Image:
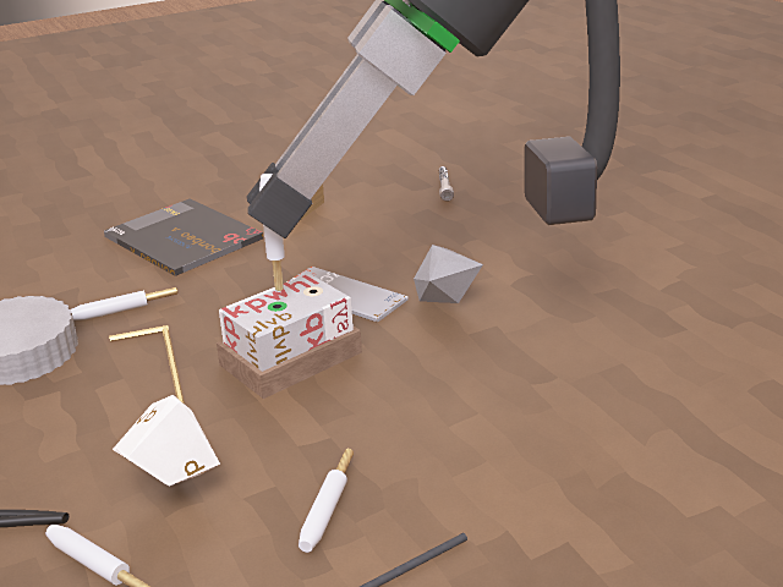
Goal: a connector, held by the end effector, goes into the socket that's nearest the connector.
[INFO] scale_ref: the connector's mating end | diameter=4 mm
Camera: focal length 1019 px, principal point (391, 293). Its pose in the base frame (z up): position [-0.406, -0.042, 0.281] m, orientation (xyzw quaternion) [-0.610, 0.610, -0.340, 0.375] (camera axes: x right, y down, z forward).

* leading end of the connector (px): (279, 289)
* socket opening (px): (277, 306)
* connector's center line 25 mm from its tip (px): (274, 243)
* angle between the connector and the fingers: 42.0°
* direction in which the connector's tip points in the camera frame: [0.04, 0.87, 0.49]
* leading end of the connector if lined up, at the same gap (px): (275, 293)
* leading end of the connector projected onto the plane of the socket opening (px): (280, 302)
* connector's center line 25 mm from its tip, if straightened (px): (274, 243)

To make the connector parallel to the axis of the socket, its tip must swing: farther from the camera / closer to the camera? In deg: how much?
0.0°

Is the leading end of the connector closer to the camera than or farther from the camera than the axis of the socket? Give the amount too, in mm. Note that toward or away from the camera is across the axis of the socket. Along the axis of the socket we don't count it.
3.2 mm farther

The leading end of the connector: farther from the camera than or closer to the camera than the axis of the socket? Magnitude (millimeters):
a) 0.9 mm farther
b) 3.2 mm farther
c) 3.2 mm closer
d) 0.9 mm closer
b

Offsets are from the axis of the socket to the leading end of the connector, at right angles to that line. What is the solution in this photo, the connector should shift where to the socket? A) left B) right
A

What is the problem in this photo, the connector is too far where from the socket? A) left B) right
B

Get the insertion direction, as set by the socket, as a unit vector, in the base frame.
[0.00, 0.00, -1.00]

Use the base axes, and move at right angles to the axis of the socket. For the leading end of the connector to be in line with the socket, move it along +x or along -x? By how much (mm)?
3.5 mm -x

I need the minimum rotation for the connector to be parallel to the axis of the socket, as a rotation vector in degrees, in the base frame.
[0, 0, 0]
